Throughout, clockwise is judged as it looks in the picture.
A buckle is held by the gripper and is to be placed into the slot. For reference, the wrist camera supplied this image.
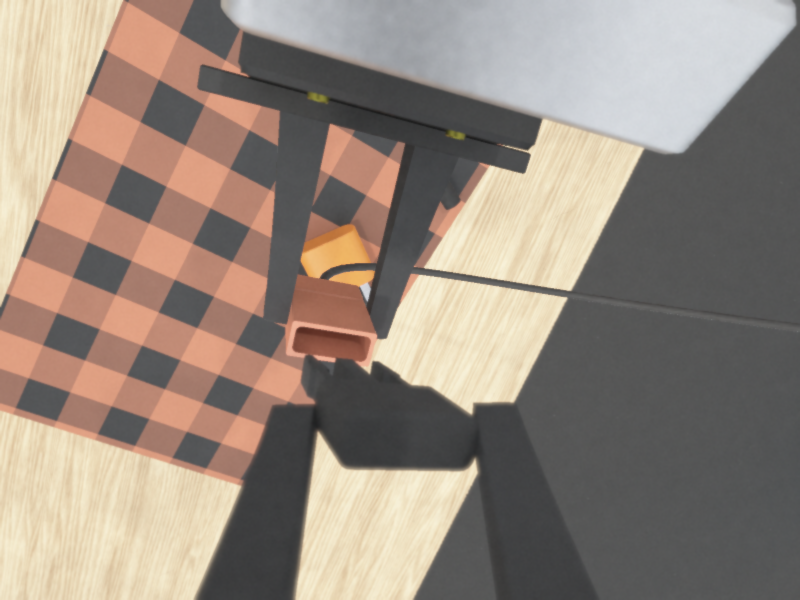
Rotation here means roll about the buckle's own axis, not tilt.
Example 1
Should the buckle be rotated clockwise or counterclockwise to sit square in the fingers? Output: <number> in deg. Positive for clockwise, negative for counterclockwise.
-11
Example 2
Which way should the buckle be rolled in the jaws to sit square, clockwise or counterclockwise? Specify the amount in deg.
11° counterclockwise
